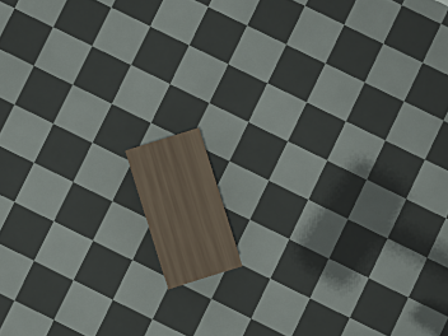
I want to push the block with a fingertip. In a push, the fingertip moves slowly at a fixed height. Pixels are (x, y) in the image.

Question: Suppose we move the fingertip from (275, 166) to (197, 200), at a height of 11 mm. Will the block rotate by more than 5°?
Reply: No.

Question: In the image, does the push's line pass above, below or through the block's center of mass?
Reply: Through it

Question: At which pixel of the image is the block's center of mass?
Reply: (182, 207)

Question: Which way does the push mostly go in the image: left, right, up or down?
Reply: left
